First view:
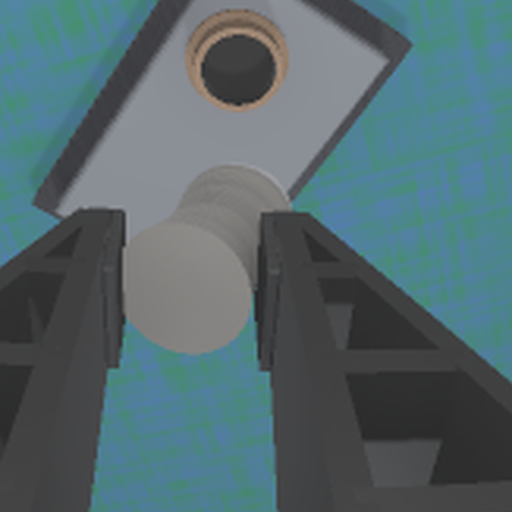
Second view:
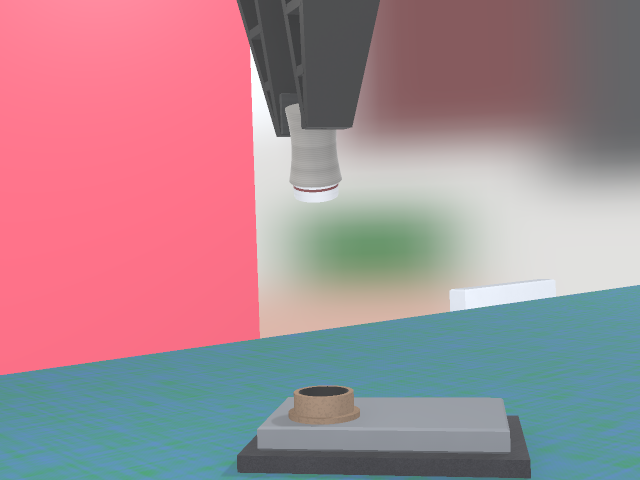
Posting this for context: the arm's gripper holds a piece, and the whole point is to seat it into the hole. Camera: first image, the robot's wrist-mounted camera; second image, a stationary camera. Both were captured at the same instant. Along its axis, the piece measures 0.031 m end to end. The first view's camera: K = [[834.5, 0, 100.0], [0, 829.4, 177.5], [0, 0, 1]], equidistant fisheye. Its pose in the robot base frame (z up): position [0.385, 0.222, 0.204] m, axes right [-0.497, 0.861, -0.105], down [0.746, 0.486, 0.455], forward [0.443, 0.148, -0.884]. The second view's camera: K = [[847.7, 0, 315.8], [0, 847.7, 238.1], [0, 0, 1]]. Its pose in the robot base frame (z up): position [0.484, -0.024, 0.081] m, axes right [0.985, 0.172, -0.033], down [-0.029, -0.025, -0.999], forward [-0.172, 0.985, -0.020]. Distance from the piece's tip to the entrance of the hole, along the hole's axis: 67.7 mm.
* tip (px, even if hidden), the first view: [244, 209]
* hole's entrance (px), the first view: [238, 70]
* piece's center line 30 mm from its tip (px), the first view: [182, 288]
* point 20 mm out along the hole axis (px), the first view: [243, 102]
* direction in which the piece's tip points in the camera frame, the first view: [0.41, -0.30, 0.86]
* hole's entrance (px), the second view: [323, 391]
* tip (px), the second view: [316, 195]
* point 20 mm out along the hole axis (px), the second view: [321, 333]
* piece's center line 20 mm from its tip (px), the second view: [313, 138]
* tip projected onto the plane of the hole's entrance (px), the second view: [322, 392]
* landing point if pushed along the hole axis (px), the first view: [229, 65]

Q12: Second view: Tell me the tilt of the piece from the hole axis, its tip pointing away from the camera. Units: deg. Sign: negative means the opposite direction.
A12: +20

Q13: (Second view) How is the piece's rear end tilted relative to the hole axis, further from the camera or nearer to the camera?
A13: nearer

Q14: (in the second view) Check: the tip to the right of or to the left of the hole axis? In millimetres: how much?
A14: 0 mm

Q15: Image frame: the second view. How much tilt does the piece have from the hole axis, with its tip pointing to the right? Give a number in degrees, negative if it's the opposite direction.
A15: +1

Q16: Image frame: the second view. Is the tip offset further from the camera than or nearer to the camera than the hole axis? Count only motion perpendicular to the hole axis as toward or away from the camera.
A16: nearer

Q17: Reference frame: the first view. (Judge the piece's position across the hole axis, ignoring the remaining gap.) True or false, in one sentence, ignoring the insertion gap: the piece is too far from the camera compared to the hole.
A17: False, it is not too far from the camera.
